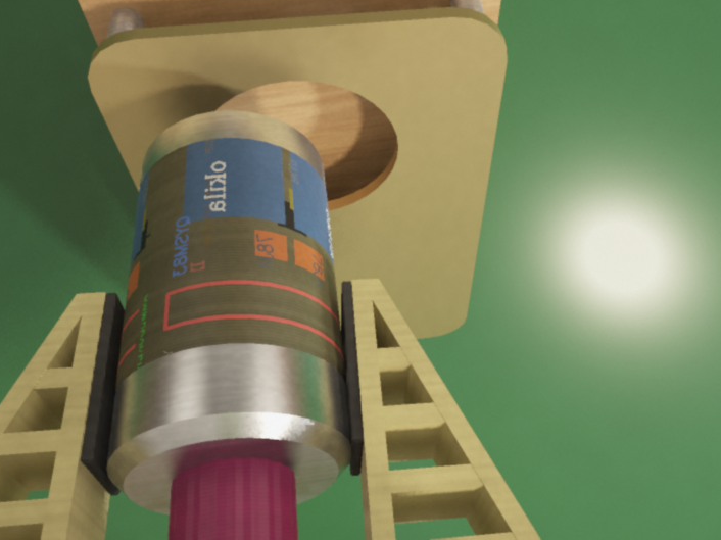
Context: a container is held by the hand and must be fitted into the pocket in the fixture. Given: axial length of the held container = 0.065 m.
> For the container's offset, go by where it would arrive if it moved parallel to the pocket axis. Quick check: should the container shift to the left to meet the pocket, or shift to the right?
It should shift to the right.
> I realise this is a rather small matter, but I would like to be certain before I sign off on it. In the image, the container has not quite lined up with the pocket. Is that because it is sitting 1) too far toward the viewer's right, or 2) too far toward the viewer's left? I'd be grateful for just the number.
2
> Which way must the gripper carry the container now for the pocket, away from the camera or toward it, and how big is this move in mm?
Away from the camera, 4.2 mm.
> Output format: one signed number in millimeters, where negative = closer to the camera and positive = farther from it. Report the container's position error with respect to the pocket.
-4.2
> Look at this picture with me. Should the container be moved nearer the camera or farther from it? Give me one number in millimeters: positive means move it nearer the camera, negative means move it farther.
-4.2 mm
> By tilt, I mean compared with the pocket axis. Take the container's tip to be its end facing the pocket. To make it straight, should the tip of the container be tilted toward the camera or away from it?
The tip should be tilted 4° toward the camera.
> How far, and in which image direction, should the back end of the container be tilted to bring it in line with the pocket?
2° to the left
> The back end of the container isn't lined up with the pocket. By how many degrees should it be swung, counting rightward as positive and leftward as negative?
-2°
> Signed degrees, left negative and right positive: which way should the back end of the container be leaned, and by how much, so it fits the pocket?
-2°
